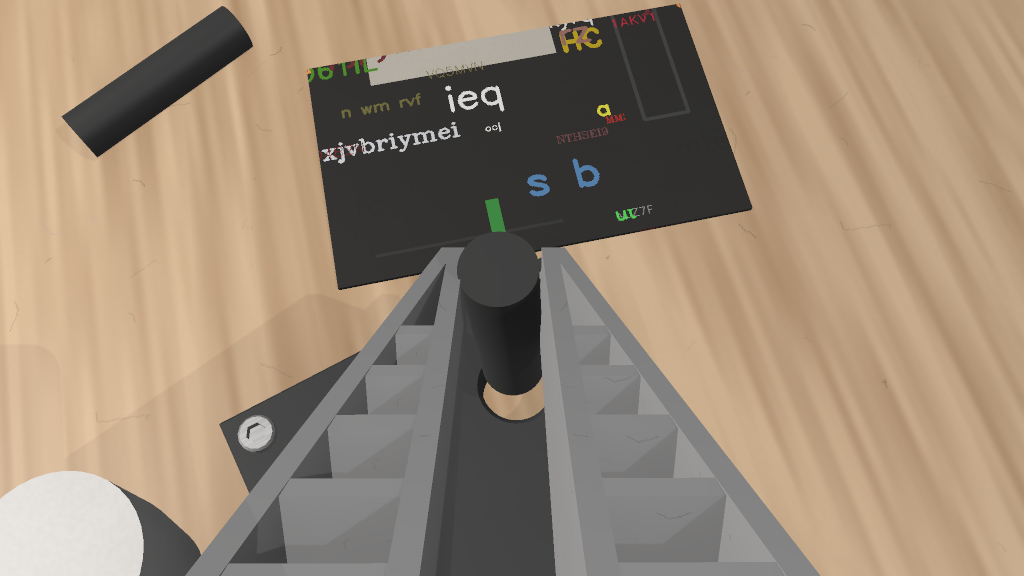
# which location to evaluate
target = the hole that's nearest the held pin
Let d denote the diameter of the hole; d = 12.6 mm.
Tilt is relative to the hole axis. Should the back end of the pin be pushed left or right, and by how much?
Right, 2°

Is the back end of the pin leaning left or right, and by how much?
Left, 2°

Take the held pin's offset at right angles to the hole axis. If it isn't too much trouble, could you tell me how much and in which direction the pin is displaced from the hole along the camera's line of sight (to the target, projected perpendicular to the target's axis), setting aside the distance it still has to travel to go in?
0.6 mm away from the camera

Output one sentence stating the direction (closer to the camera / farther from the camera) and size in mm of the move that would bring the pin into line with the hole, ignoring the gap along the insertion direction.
Move it 0.6 mm closer to the camera.
